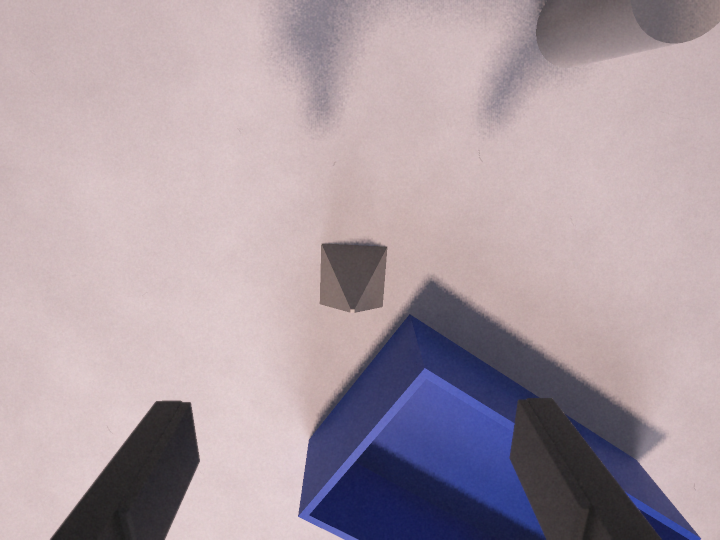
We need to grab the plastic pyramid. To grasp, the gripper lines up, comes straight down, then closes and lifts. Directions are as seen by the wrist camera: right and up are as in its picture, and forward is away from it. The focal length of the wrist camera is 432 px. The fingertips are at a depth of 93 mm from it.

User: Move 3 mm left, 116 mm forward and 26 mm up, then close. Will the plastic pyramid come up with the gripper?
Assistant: Yes

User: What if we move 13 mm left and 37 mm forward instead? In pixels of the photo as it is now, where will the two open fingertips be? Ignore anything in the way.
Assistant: (198, 385) and (424, 383)

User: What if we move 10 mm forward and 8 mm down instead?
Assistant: (212, 447) and (497, 445)
